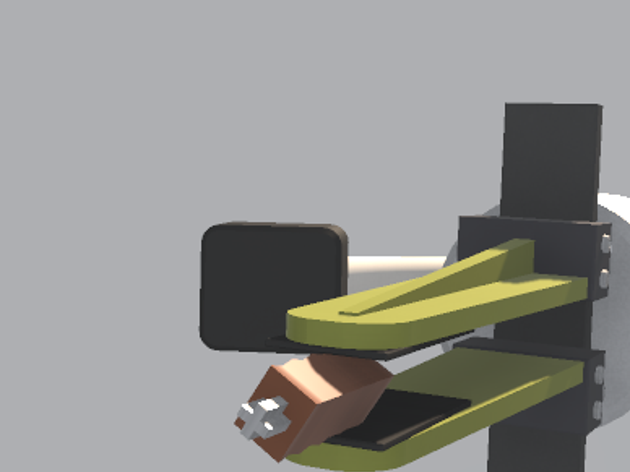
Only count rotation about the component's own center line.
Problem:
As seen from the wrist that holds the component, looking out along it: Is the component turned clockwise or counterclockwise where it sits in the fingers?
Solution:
Counterclockwise
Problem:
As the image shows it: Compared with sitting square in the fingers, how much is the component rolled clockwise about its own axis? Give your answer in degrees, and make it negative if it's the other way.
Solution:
+32
